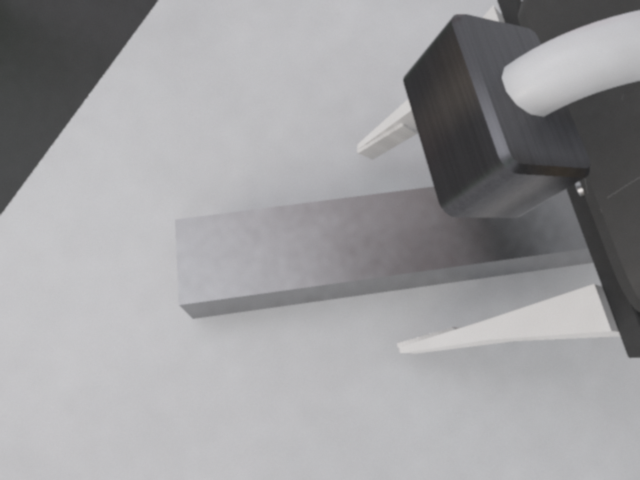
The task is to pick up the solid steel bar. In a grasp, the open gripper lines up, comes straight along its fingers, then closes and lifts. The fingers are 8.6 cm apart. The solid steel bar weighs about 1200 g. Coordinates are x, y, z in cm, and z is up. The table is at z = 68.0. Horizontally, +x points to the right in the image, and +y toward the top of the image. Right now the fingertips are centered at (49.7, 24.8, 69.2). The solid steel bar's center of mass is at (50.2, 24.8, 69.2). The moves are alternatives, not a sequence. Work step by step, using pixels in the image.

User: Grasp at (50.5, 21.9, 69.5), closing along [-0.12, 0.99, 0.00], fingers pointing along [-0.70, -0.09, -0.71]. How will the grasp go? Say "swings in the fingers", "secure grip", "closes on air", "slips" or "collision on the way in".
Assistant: Open fingertips: (389, 211) and (429, 420)
Their height above the table: 1.5 cm
Way in: a finger hits the solid steel bar at (430, 195).
Answer: collision on the way in

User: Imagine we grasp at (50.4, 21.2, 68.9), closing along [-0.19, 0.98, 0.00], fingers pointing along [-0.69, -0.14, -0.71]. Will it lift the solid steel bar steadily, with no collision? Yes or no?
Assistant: Open fingertips: (380, 231) and (433, 438)
Their height above the table: 0.9 cm
Way in: a finger hits the solid steel bar at (436, 205).
Answer: No

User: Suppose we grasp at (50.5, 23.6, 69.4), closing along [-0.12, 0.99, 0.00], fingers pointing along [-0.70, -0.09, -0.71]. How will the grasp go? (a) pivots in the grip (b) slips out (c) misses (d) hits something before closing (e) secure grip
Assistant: Open fingertips: (386, 176) and (424, 373)
Their height above the table: 1.4 cm
Way in: clear.
The fingers overlap it by 1.9 cm from their tips.
Width at the pads: 3.6 cm
Once gripped, the pads press on it head-on.
Weight: about 1200 g
Center of mass: (394, 242)
The pads can hold that.
Answer: e

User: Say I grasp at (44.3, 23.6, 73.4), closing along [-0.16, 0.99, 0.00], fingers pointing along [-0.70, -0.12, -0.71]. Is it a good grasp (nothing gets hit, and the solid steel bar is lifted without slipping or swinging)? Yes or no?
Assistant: Open fingertips: (229, 126) and (257, 357)
Their height above the table: 5.4 cm
Way in: clear.
Between the pads: nothing. They close 3.6 cm short of it.
Answer: No

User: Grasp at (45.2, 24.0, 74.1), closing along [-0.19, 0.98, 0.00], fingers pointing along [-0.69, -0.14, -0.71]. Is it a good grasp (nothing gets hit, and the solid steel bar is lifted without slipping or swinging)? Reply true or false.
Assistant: Open fingertips: (248, 105) and (288, 338)
Their height above the table: 6.1 cm
Way in: clear.
Between the pads: nothing. They close 4.6 cm short of it.
Answer: false
